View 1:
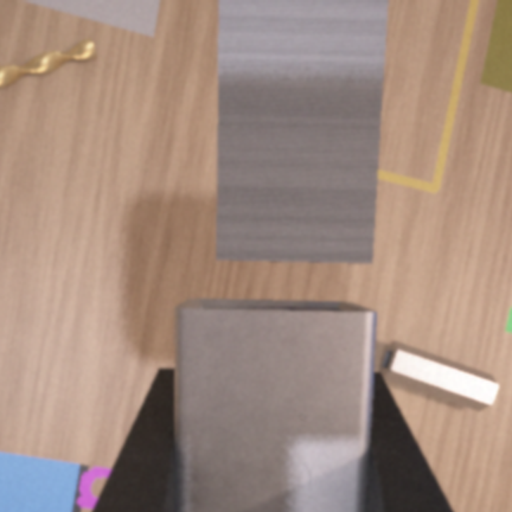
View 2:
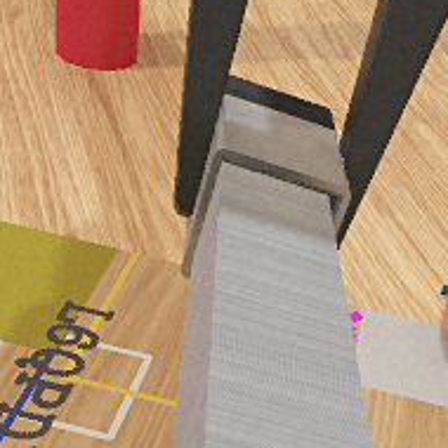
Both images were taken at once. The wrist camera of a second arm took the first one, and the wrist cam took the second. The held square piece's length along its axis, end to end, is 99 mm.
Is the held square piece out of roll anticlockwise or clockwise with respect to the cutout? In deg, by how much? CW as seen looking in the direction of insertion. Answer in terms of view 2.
0°

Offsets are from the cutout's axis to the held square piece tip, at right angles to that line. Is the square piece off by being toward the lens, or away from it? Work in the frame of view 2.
Toward the lens, 3.9 mm.

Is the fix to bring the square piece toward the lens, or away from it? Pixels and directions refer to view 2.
Away from the lens, 3.9 mm.

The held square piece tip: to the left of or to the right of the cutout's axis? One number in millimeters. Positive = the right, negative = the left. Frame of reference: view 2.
-1.1

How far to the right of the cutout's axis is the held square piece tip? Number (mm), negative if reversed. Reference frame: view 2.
-1.1

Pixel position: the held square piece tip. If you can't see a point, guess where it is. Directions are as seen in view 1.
(289, 261)

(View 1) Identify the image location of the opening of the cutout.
(272, 304)

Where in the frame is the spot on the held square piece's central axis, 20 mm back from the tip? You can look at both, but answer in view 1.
(294, 122)

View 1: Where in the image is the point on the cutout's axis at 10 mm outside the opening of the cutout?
(274, 240)

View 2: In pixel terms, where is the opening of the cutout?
(263, 234)

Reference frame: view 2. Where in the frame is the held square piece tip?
(258, 229)

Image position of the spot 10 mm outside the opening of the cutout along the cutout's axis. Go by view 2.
(264, 254)

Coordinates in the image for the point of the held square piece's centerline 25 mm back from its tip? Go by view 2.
(259, 285)

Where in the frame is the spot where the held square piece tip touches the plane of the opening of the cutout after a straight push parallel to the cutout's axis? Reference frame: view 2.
(258, 216)

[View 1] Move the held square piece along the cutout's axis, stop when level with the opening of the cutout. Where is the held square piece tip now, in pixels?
(288, 306)

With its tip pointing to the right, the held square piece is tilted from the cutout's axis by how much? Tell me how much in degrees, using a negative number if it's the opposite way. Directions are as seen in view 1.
0
